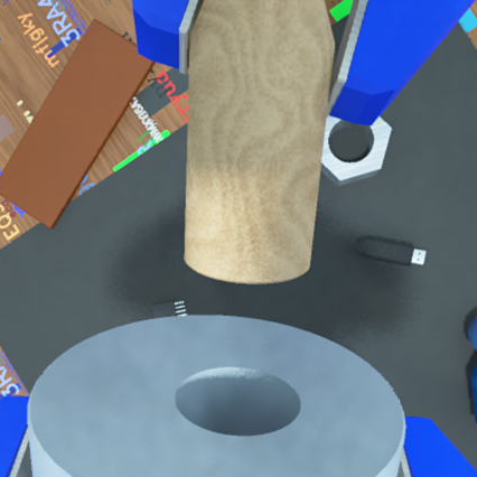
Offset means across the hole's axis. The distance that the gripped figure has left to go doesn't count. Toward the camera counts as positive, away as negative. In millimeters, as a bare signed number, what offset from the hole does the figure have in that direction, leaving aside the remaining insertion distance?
2.4
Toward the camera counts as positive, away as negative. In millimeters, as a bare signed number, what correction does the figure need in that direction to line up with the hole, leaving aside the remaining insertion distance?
-2.4
